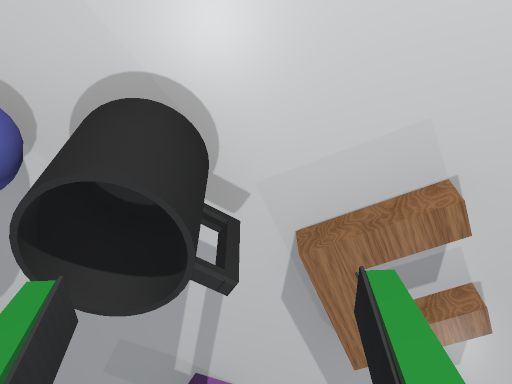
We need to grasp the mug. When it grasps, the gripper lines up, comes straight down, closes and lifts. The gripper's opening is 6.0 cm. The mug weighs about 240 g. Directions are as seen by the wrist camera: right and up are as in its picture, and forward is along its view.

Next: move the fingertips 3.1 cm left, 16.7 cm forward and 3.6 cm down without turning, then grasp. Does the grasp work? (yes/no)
no
